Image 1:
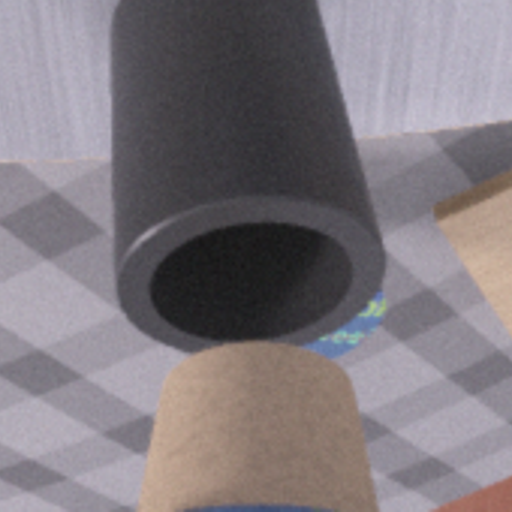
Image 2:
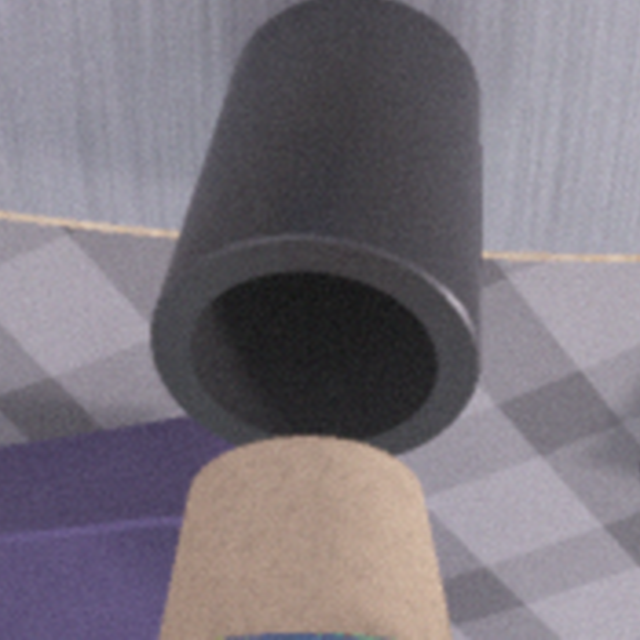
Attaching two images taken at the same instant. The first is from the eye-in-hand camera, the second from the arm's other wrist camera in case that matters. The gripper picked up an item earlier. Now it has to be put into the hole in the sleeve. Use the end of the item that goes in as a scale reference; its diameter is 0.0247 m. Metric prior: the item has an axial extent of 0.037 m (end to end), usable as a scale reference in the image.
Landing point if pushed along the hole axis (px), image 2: [326, 376]
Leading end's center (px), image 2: [305, 504]
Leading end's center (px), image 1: [257, 398]
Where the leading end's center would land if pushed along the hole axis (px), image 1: [241, 278]
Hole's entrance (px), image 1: [252, 286]
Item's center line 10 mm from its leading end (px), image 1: [257, 471]
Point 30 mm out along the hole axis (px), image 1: [284, 498]
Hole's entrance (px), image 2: [312, 363]

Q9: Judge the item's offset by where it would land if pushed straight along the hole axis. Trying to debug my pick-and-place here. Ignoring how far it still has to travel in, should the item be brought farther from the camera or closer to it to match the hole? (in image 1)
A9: Farther

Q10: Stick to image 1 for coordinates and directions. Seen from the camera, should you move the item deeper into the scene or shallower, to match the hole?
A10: Deeper

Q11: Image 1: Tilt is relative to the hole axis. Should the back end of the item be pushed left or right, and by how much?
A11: Right, 6°

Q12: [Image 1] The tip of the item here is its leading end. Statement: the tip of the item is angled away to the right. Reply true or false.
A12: true
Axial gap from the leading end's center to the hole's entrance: 18 mm
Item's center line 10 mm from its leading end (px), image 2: [305, 592]
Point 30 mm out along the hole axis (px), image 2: [272, 595]

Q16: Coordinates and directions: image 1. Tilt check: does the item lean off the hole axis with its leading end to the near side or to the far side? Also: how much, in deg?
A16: Far side, 5°
